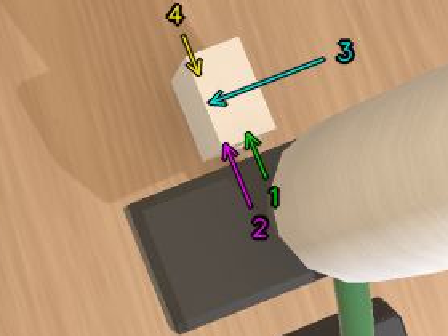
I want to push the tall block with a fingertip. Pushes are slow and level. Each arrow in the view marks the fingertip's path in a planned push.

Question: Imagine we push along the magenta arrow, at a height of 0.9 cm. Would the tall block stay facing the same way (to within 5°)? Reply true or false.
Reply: true

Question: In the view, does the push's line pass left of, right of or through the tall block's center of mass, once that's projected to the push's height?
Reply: Through it

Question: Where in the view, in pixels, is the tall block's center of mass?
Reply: [219, 103]

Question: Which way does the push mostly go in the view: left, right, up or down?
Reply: up
